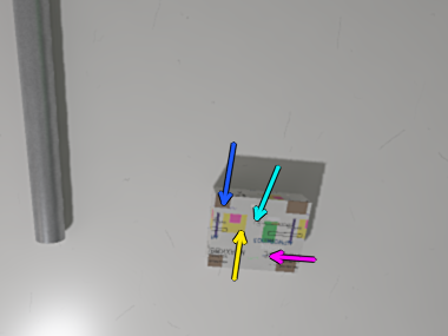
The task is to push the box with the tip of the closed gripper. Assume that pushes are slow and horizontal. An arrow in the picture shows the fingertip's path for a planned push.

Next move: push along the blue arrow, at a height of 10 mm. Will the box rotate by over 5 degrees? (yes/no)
yes
